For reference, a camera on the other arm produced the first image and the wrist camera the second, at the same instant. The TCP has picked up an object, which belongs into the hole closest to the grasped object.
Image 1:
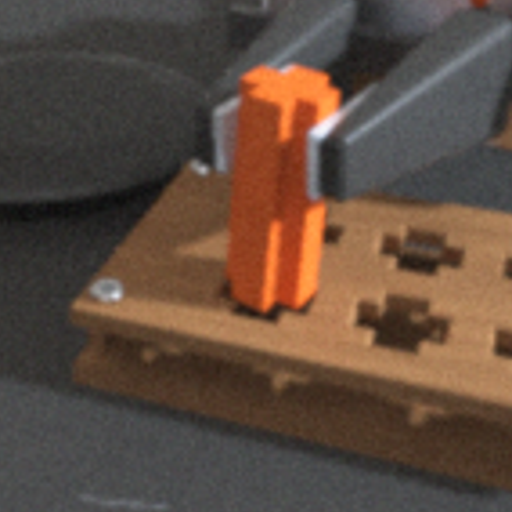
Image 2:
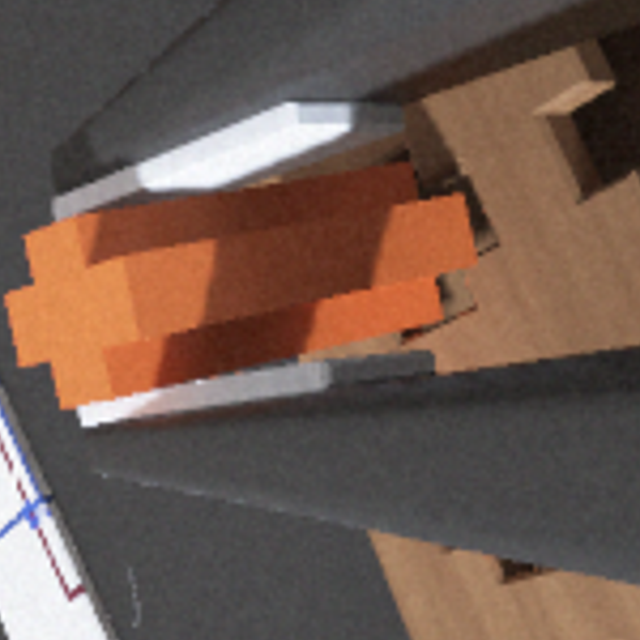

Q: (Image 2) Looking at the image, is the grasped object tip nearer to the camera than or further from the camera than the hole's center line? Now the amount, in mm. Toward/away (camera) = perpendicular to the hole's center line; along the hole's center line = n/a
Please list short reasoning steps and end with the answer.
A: Image 2: tip at (395, 248), hole at (400, 246)
Image 1: tip at (269, 283), hole at (266, 292)
Let g be the gap along the axis, d the offset away from image 2's camera, and s the offset downward in image 2
s ≈ 0.2 mm
In image 2 it looks 0.5 mm out along the axis: 0.6 g + 0.8 d = 0.5
In image 1 it looks 1.7 mm out along the axis: 0.83 g - 0.45 d - 0.33 s = 1.7
Solving: g = 1.8 mm, d = -0.7 mm
So: 0.7 mm nearer
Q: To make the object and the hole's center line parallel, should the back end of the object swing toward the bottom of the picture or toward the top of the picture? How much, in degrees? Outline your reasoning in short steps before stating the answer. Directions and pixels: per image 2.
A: Tip at (395, 248)
30 mm back along its center line: (187, 291)
If it were straight, that would be at (184, 274)
The difference has a component of 16.8 px toward the bottom of the picture
At about 10.24 px/mm, that's 16.8 / 10.24 = 1.6 mm
Its back end leans asin(1.6 / 30) = 3° that way, so its tip points toward the top of the picture
So: 3° up
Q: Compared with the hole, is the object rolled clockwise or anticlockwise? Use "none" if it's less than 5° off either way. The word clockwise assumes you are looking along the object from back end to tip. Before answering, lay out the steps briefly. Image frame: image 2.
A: Across its tip, its midline runs from (379, 170) to (411, 325)
Matched to the hole, that would run from (362, 179) to (429, 319)
So it's rolled about 15° clockwise
So: Clockwise
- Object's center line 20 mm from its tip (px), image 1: (277, 199)
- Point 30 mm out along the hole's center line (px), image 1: (272, 161)
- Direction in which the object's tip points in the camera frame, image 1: [-0.07, 0.92, 0.38]
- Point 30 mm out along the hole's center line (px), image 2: (192, 271)
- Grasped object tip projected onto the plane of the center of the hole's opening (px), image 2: (406, 247)
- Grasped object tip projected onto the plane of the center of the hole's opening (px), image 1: (269, 291)
